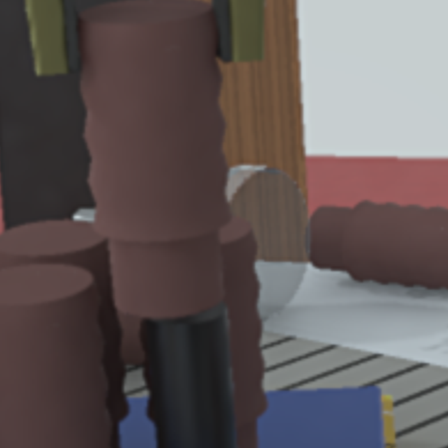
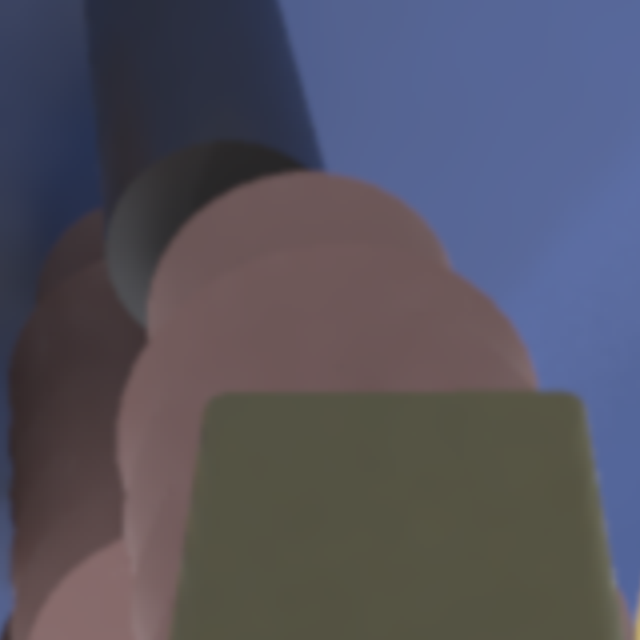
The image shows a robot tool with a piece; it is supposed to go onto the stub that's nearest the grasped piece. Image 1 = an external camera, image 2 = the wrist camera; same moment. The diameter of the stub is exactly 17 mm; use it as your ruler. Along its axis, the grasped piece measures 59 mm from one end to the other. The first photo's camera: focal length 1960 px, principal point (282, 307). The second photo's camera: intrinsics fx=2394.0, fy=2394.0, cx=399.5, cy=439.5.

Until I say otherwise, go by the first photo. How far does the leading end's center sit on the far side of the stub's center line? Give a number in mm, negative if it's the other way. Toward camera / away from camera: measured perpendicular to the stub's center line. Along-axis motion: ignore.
-5
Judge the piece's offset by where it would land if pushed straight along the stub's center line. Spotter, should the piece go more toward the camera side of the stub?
No
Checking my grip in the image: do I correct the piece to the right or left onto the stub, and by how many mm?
Right, 3 mm
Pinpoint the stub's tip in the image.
(185, 310)
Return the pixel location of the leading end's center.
(169, 300)
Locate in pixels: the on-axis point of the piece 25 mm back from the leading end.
(159, 181)
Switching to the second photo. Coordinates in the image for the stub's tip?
(225, 248)
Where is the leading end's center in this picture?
(303, 311)
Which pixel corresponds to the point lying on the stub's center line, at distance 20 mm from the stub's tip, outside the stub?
(251, 388)
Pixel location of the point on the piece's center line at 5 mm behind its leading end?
(310, 346)
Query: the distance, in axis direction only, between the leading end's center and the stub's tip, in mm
4
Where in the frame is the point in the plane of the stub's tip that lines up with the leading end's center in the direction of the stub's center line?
(296, 284)
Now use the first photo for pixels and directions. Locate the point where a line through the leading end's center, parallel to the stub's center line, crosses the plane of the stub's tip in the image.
(171, 319)
